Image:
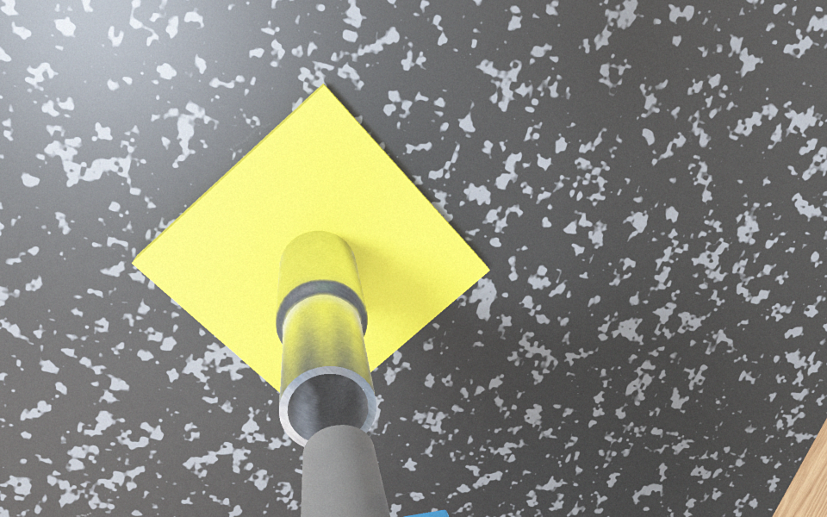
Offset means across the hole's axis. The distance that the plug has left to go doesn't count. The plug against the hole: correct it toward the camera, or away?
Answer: toward the camera
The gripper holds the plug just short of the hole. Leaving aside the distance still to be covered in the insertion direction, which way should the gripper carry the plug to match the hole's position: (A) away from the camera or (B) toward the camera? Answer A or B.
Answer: B
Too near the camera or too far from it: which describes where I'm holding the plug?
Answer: Too far from it.
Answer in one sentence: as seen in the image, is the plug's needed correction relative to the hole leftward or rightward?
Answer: Its needed correction is leftward.
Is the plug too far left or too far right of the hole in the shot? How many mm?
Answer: Right, 1.6 mm
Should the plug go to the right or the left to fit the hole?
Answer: It should go to the left.
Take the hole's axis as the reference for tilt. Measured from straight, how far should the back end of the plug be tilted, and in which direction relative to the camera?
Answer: 7°, toward the camera
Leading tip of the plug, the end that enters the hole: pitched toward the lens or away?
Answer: Toward the lens
